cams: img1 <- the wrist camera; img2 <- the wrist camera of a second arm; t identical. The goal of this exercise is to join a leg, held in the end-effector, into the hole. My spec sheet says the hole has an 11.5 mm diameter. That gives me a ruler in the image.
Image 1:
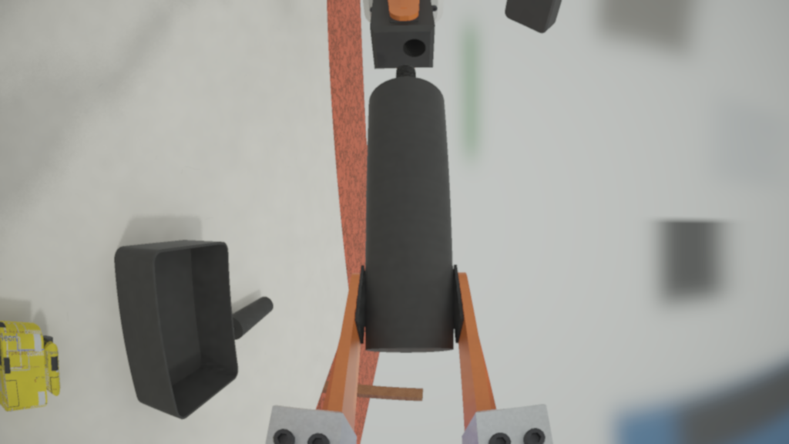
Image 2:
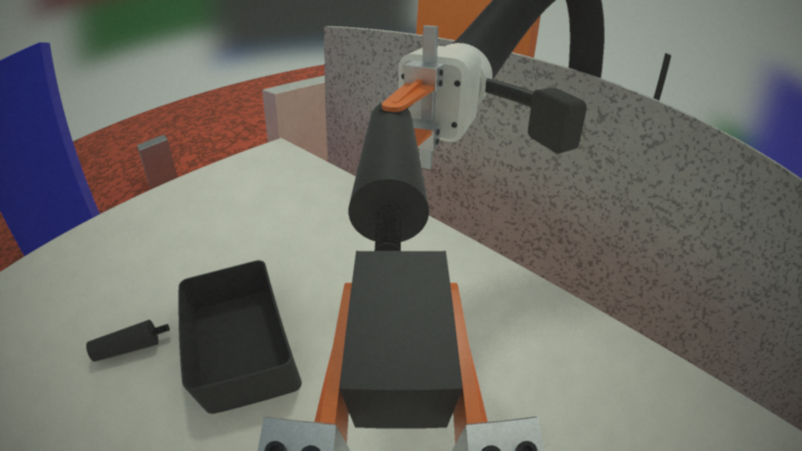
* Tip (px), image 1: [405, 71]
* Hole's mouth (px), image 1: [414, 48]
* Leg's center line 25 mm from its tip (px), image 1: [406, 107]
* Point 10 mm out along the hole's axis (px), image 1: [415, 59]
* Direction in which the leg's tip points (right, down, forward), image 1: [0.01, -0.91, 0.42]
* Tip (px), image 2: [387, 253]
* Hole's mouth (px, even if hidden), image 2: [404, 268]
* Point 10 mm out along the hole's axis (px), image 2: [404, 247]
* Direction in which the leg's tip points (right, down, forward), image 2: [0.01, 0.64, -0.77]
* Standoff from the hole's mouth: 11.6 mm
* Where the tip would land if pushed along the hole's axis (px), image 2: [386, 277]
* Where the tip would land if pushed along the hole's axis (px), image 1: [405, 57]

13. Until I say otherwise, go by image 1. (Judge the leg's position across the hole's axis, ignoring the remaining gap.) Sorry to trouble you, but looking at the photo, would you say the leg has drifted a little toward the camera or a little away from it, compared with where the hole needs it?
away

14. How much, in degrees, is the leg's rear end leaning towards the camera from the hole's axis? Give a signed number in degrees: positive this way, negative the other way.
-1

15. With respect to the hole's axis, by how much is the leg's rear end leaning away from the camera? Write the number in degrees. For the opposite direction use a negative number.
1
